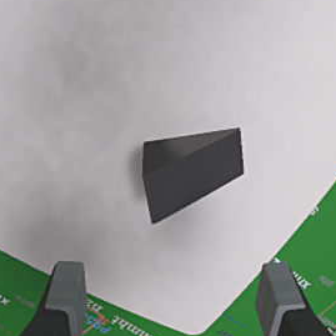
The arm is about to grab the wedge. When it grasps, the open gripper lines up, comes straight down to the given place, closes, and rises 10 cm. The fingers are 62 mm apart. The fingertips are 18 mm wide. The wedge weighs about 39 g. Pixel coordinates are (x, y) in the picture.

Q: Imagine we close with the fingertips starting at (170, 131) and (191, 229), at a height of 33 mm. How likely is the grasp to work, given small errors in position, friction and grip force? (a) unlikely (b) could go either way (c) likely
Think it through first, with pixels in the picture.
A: Way in: clear.
The fingers overlap it by 6 mm from their tips.
Width at the pads: 30 mm
Once gripped, the pads press on it head-on.
Weight: about 39 g
Center of mass: (182, 170), 7 mm horizontally from the middle of where it's gripped
The pads can hold that.
Answer: c
